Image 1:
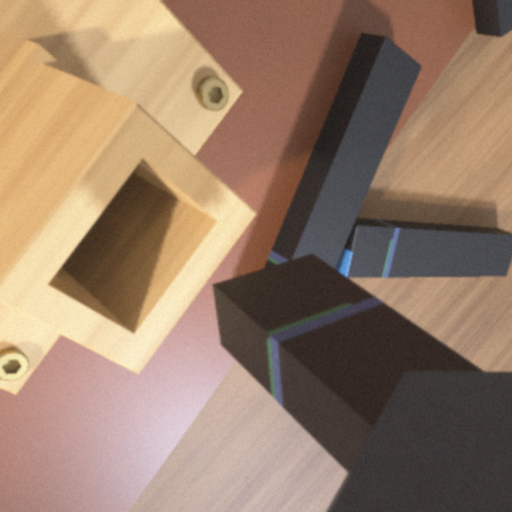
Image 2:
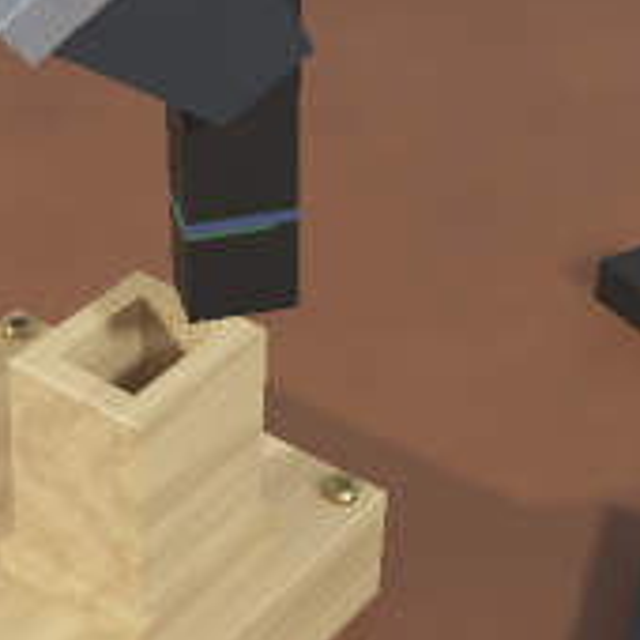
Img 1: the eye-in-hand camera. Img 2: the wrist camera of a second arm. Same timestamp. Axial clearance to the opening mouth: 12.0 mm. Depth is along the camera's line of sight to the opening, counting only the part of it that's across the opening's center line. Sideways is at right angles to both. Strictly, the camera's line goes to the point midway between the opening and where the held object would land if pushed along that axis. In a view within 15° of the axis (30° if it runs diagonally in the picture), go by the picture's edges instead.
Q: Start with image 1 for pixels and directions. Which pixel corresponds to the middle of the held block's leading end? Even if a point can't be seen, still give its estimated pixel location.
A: (266, 297)
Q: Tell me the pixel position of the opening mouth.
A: (138, 250)
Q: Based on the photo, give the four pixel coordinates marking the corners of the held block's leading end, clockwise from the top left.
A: (211, 283), (311, 252), (313, 310), (219, 344)
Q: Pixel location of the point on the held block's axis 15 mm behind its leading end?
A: (323, 345)
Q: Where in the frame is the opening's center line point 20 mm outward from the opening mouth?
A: (208, 302)
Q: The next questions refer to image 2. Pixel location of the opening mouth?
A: (138, 343)
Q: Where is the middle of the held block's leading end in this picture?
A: (235, 295)
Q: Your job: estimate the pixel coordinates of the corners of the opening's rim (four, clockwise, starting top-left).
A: (55, 356), (142, 294), (220, 330), (134, 396)
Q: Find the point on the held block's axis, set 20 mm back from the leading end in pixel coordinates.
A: (233, 181)
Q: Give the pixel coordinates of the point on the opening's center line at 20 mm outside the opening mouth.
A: (138, 231)
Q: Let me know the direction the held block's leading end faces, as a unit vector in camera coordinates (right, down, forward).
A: [0.10, 0.85, 0.52]
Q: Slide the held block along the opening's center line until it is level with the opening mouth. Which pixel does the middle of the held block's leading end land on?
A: (233, 362)
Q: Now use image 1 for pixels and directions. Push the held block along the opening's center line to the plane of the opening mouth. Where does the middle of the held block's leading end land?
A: (224, 270)
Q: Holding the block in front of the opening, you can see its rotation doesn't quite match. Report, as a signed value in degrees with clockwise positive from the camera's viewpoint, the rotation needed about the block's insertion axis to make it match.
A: -40 degrees
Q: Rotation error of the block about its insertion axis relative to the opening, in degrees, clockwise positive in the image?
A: +40
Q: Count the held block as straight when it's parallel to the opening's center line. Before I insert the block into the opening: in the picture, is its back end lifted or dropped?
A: Dropped
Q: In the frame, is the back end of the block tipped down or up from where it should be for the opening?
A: down
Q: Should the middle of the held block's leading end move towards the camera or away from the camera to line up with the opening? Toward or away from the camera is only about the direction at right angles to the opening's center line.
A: Towards
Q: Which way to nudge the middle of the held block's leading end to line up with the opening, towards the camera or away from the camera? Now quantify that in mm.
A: 13.7 mm towards
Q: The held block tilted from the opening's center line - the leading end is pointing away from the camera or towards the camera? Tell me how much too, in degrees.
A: 0°
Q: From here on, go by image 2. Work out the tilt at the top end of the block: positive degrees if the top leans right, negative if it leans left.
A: -3°
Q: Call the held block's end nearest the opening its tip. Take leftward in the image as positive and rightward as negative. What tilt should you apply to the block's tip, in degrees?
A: 3°
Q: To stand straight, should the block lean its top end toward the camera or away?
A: away
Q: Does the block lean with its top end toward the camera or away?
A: toward
